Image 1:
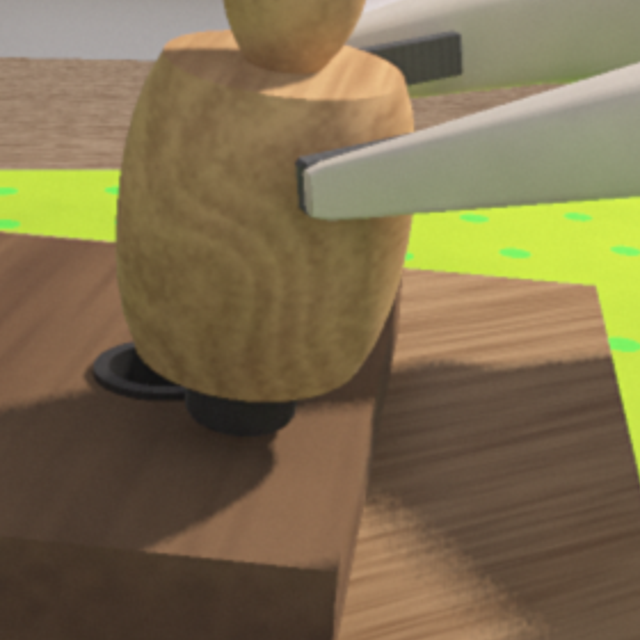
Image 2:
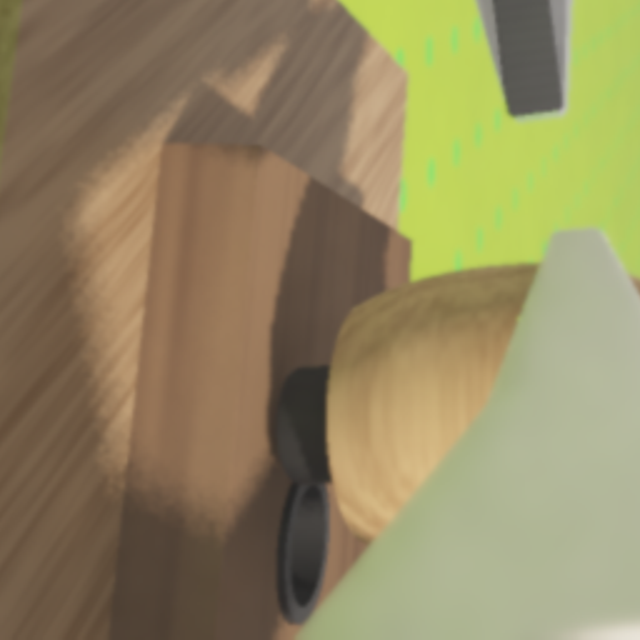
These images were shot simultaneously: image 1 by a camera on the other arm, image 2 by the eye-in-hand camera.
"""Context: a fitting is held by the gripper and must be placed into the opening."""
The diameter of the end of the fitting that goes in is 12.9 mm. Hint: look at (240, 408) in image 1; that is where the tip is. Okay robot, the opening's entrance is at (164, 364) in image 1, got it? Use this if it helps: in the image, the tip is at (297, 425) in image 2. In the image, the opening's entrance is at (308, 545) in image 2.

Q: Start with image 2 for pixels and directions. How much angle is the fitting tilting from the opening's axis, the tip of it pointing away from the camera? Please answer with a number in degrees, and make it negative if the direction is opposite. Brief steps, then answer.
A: Tip at (297, 425)
20 mm back along its center line: (470, 415)
If it were straight, that would be at (473, 431)
The difference has a component of 3.0 px toward the camera
At about 1.76 px/mm, that's 3.0 / 1.76 = 1.7 mm
Its rear end leans asin(1.7 / 20) = 5° that way, so its tip points away from the camera
Final answer: 5

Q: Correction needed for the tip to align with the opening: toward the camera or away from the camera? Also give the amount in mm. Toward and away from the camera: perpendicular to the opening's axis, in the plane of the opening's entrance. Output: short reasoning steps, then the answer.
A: Image 2: tip at (297, 425), opening at (308, 545)
Image 1: tip at (240, 408), opening at (164, 364)
Let g be the gap along the axis, d the offset away from image 2's camera, and s the offset downward in image 2
s ≈ -13.1 mm
In image 2 it looks -2.5 mm out along the axis: 0.96 g + 0.28 d + 0.01 s = -2.5
In image 1 it looks 8.8 mm across the axis (right is positive): -0.97 d + 0.24 s = 8.8
Solving: g = 1.1 mm, d = -12.3 mm
Final answer: Away, 12.3 mm
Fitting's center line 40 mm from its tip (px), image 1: (282, 77)
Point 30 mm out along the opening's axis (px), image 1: (173, 132)
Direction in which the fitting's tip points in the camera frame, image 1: [-0.14, 0.95, 0.29]
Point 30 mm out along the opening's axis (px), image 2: (562, 554)
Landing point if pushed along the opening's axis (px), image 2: (287, 425)
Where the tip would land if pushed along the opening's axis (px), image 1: (239, 417)
